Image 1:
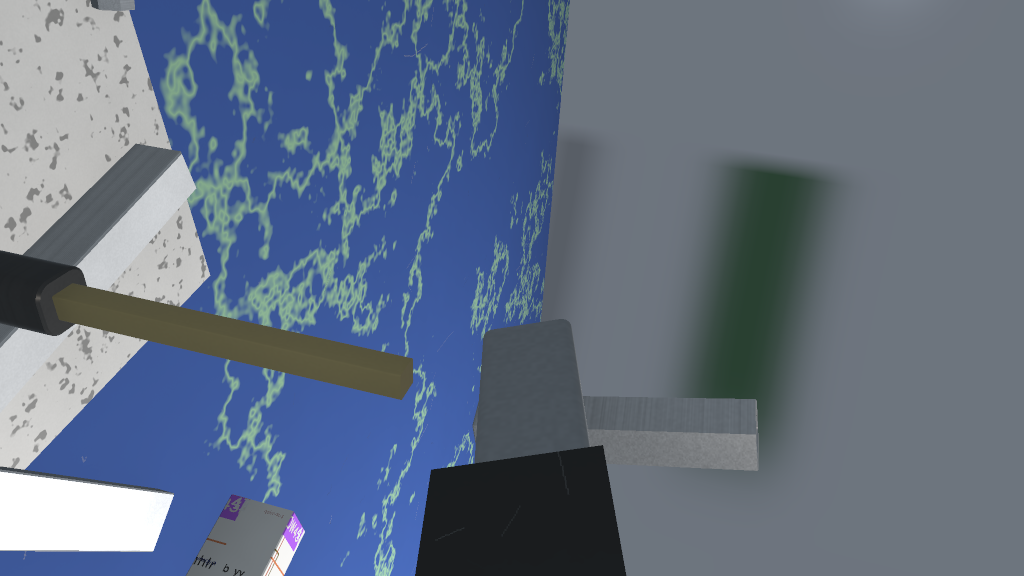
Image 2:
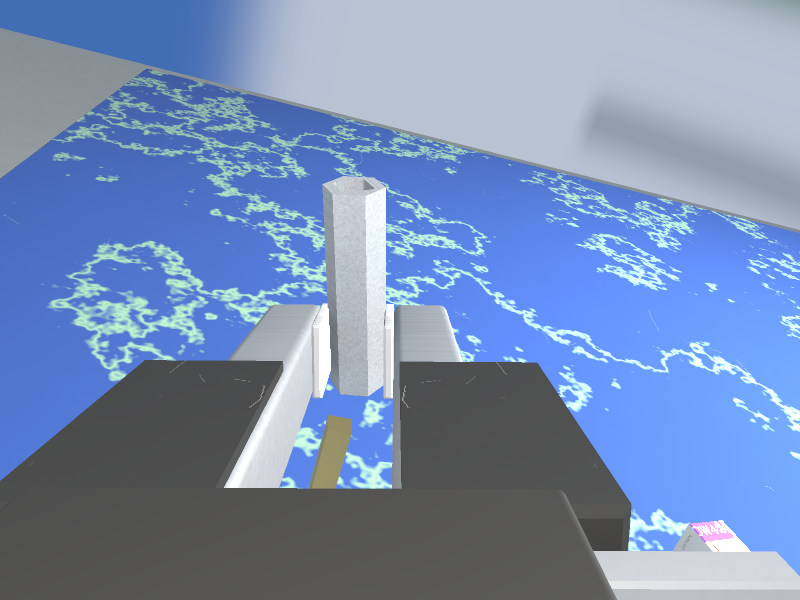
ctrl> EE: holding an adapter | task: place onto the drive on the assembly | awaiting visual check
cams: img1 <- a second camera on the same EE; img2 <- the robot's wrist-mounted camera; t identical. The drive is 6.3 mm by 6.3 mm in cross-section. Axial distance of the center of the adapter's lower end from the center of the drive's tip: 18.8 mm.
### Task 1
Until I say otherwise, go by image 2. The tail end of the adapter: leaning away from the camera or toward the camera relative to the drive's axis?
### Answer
Toward

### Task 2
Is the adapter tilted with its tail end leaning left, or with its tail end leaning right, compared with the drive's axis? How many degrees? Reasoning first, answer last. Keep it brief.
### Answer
Leading end at (358, 382)
30 mm back along its center line: (355, 267)
If it were straight, that would be at (390, 270)
The difference has a component of 33.9 px left
At about 4.6 px/mm, that's 33.9 / 4.6 = 7.4 mm
Its tail end leans asin(7.4 / 30) = 14° that way, so its leading end points right
=> Left, 14 degrees

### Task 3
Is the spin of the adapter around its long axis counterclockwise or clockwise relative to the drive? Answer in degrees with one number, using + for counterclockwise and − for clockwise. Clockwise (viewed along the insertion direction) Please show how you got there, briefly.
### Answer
Across its leading end, its midline runs from (335, 387) to (380, 377)
Matched to the drive, that would run from (334, 382) to (382, 381)
So it's rolled about 20° counterclockwise
=> 20

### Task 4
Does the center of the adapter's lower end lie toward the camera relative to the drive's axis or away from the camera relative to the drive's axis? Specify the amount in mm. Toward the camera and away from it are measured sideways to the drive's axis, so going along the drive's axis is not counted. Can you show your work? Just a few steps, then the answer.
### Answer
Image 2: leading end at (358, 382), drive at (339, 424)
Image 1: leading end at (484, 426), drive at (407, 379)
Let g be the gap along the axis, d the offset away from image 2's camera, and s the offset to the right in image 2
s ≈ 1.6 mm
In image 2 it looks 10.6 mm out along the axis: 0.8 g + 0.6 d = 10.6
In image 1 it looks 5.3 mm across the axis (down is positive): -0.53 d + 0.85 s = 5.3
Solving: g = 18.8 mm, d = -7.4 mm
=> Toward, 7.4 mm

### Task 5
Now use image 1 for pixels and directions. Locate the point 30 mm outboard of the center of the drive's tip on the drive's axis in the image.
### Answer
(552, 412)

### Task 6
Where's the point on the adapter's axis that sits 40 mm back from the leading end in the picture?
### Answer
(704, 433)

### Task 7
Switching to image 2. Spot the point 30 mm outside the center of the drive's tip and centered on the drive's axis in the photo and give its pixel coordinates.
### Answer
(367, 325)

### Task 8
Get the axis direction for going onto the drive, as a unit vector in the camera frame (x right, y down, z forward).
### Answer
[-0.26, 0.86, 0.45]

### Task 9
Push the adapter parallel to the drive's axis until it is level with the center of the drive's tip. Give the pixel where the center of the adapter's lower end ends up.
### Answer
(340, 443)

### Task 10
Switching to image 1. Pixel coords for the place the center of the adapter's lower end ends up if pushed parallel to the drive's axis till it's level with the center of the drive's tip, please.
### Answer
(391, 404)

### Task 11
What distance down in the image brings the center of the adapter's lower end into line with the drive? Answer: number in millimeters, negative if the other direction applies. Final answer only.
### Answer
-5.4
